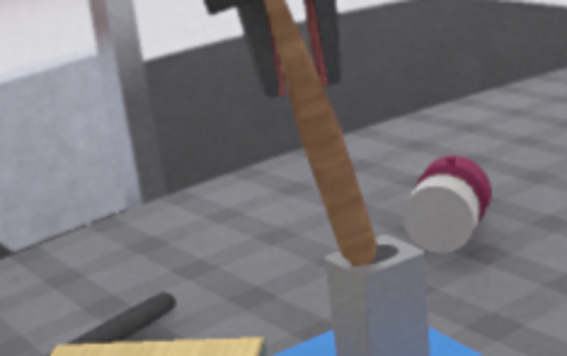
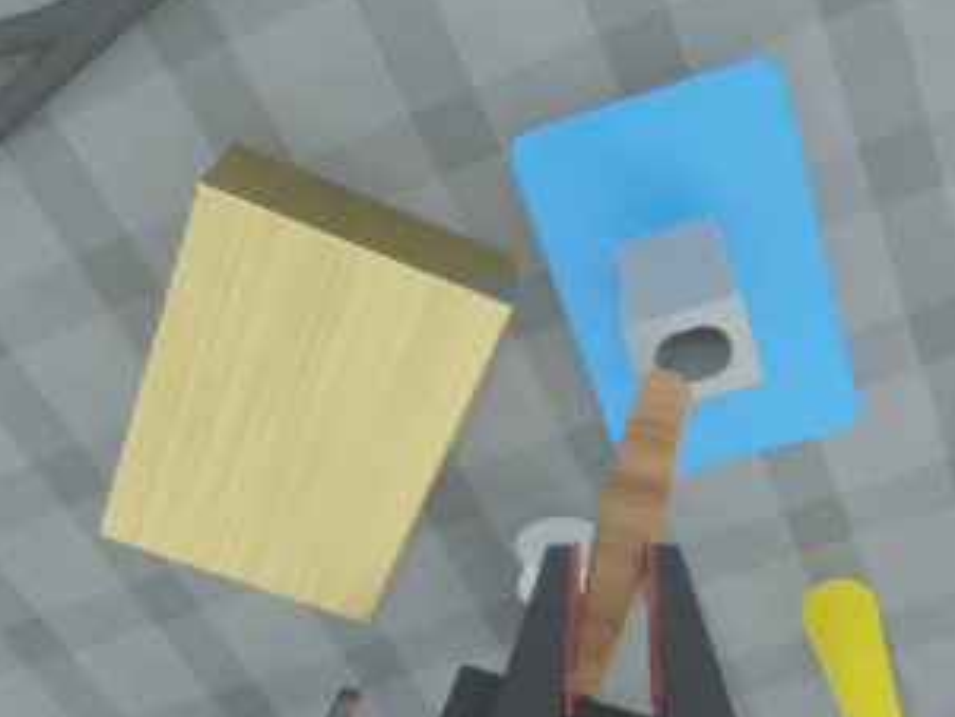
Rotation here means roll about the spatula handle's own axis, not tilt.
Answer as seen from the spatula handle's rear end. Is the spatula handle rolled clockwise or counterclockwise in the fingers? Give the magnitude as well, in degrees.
9° clockwise

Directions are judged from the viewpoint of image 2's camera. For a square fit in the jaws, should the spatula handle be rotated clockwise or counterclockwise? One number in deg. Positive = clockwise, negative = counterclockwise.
-9

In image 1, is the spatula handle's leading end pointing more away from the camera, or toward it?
away
